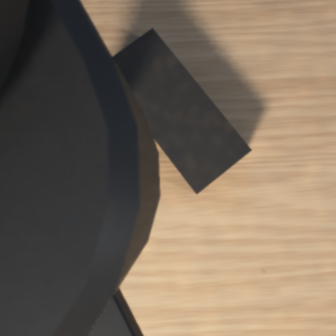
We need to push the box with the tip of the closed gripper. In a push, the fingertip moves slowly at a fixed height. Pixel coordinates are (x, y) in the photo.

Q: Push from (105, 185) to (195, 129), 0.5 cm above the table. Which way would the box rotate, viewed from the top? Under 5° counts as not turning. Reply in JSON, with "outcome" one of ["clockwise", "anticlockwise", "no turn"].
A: {"outcome": "anticlockwise"}
